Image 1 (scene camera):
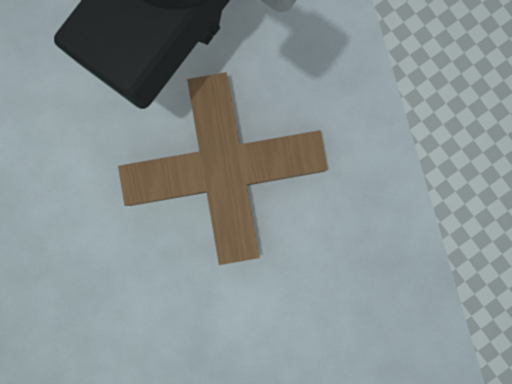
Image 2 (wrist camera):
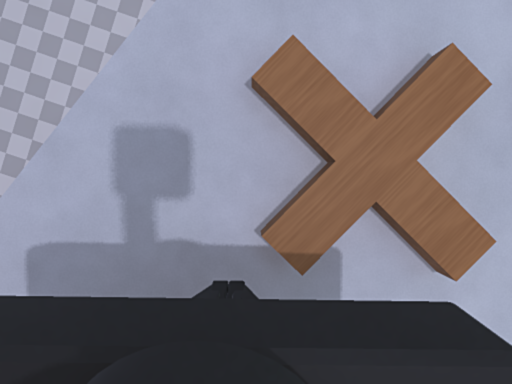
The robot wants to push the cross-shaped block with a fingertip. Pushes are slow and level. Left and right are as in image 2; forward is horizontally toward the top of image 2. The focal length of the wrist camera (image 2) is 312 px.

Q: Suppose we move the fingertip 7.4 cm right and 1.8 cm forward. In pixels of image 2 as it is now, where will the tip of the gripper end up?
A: (376, 254)

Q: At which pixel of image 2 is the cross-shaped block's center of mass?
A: (369, 161)

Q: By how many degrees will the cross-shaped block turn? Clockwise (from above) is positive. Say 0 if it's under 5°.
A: -28
